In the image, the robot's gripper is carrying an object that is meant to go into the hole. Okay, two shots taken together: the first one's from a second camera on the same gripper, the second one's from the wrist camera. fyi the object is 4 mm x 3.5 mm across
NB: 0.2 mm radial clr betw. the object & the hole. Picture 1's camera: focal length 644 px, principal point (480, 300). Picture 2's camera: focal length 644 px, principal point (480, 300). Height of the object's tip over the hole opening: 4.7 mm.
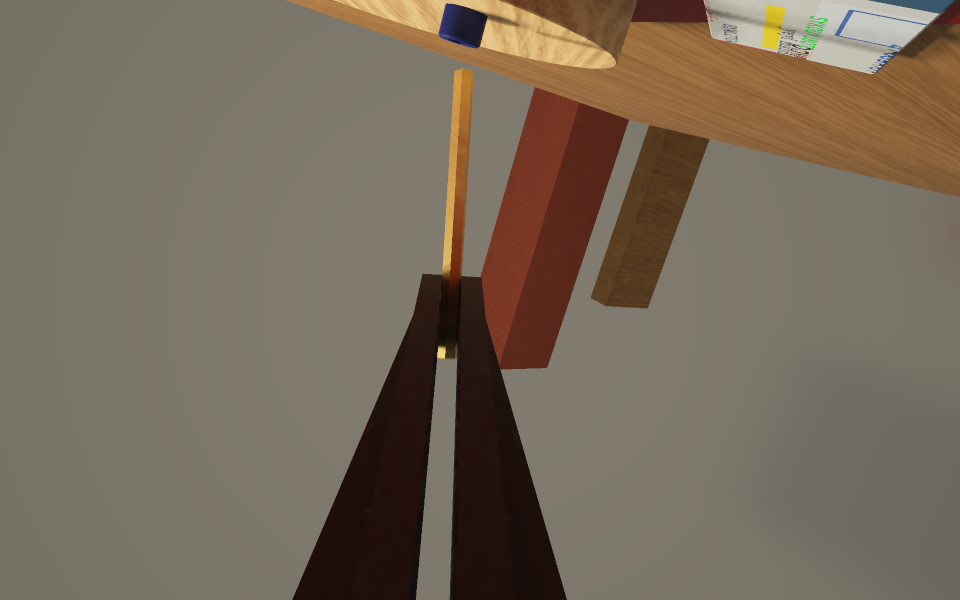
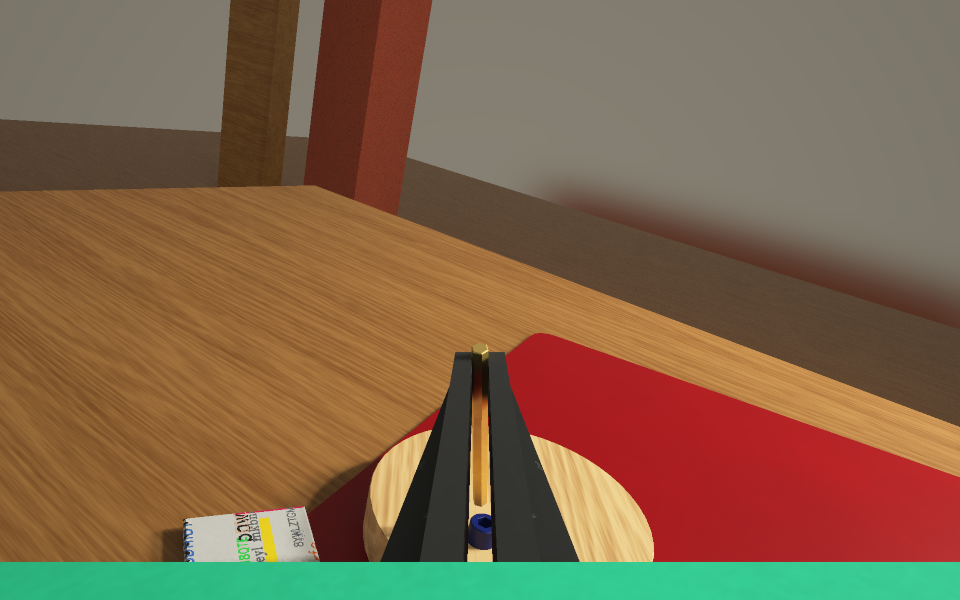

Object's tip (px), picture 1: (464, 72)
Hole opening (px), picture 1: (458, 42)
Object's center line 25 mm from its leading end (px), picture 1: (456, 197)
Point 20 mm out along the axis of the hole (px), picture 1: (432, 145)
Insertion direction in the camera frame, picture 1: [0.27, -0.93, -0.27]
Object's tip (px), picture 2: (479, 501)
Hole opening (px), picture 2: (485, 522)
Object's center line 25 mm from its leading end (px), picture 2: (479, 441)
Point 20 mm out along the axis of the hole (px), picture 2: (500, 460)
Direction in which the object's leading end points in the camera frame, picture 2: [0.00, 0.79, 0.61]
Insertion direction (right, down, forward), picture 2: [-0.20, 0.93, 0.32]
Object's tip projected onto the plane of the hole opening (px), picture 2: (476, 515)
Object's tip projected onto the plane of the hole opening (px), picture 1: (470, 47)
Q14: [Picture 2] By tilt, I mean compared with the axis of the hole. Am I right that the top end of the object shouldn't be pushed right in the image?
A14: No
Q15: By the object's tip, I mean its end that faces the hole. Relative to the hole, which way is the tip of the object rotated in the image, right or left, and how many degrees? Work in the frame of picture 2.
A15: Right, 8 degrees
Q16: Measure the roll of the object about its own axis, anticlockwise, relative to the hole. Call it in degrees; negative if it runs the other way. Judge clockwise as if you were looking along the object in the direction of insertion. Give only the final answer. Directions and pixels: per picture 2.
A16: 9
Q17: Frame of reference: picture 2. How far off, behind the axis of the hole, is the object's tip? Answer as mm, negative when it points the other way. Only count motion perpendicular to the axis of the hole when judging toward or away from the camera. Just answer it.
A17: 1.9
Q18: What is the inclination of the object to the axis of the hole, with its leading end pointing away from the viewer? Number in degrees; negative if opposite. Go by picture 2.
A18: 20
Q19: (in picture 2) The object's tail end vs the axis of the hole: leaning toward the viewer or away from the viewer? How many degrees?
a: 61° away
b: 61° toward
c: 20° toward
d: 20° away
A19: c
